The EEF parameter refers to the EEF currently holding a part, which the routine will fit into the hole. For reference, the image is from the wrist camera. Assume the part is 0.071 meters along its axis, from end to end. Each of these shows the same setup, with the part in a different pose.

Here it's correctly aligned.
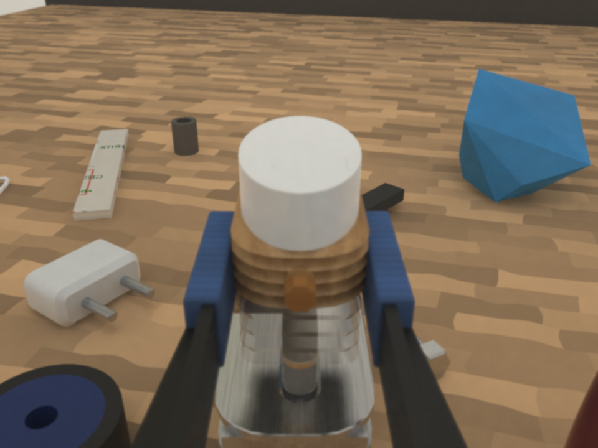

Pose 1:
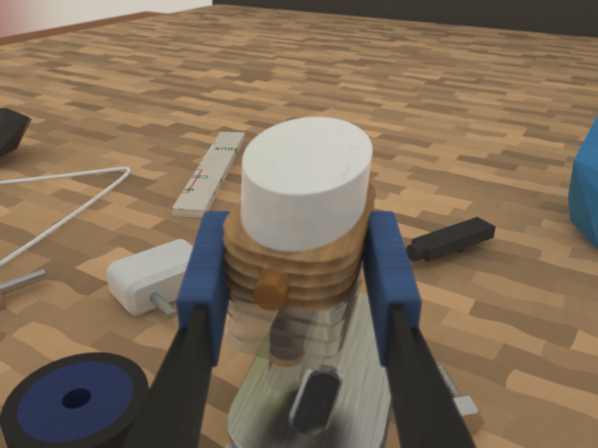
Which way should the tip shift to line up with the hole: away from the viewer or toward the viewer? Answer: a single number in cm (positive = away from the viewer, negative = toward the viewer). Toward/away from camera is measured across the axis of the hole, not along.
-0.4
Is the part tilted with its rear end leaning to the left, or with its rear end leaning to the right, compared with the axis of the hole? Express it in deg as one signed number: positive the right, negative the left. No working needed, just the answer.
4
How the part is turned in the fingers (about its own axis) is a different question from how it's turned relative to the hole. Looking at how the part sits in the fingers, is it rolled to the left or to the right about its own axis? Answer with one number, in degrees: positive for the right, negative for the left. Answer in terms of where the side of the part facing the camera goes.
-15
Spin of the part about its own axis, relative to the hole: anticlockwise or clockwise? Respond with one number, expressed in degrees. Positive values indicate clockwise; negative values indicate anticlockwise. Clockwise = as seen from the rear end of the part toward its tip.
-1

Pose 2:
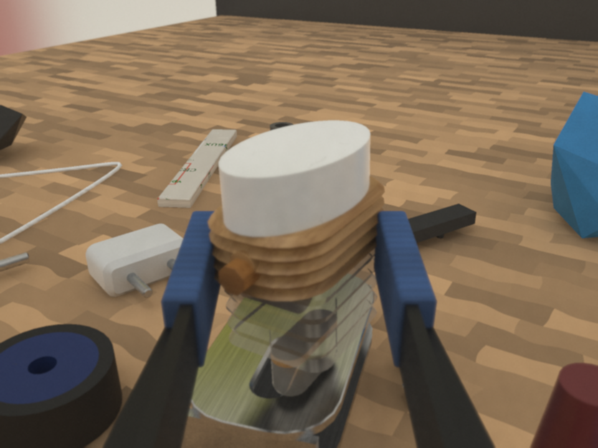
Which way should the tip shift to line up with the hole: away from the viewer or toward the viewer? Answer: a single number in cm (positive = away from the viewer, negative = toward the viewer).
0.5
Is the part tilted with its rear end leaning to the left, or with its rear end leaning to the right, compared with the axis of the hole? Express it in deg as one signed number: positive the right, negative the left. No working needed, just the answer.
-1
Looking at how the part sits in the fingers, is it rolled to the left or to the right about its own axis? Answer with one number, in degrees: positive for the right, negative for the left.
-32
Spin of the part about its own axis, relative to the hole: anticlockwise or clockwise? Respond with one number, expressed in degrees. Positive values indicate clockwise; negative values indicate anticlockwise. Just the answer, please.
15

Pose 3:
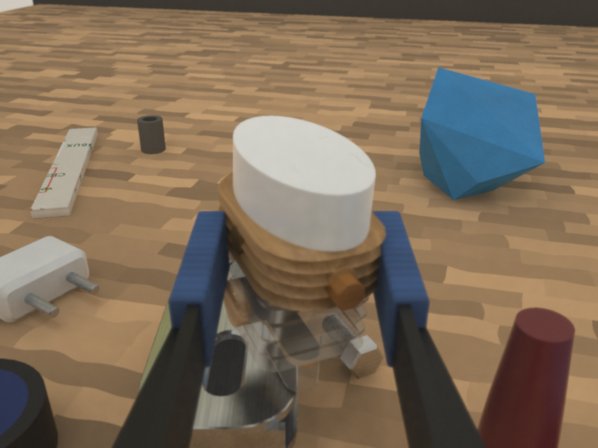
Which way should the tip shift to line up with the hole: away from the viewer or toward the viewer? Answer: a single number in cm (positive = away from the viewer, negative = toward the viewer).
0.3
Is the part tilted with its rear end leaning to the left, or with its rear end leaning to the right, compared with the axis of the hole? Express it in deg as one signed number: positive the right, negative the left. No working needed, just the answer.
3
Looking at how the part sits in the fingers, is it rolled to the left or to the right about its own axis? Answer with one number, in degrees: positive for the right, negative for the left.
24
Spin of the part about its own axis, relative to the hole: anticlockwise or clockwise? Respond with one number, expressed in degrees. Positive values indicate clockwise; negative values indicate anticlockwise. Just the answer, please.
-24
